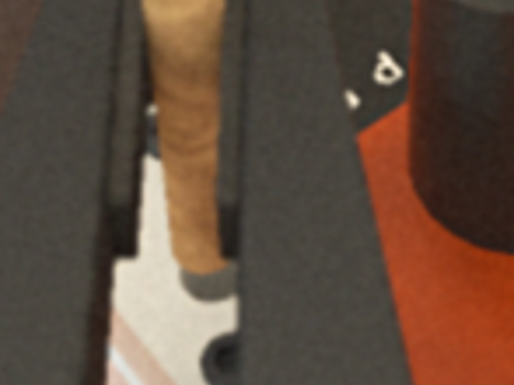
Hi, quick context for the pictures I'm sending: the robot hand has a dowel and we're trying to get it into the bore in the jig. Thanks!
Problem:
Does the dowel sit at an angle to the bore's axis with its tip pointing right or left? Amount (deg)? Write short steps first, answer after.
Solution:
Tip at (203, 244)
30 mm back along its center line: (188, 60)
If it were straight, that would be at (139, 63)
The difference has a component of 47.3 px right
At about 11.95 px/mm, that's 47.3 / 11.95 = 4.0 mm
Its back end leans asin(4.0 / 30) = 8° that way, so its tip points left
So: left, 8°
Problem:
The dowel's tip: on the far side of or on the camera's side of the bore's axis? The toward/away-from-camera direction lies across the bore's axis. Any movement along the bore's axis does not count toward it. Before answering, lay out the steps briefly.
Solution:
Tip at (203, 244), bore at (214, 269)
Gap along the axis ≈ 8.2 mm
Pushed straight in, it lands at (218, 285)
Its miss has a component of 16.1 px towards the camera
Scale that way ≈ 8.65 px/mm
Offset = 16.1 / 8.65 = 1.9 mm
So: camera's side
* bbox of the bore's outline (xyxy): [178, 236, 251, 303]
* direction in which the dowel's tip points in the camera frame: [0.00, 0.67, 0.74]
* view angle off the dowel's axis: 30°
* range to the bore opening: 17.6 cm
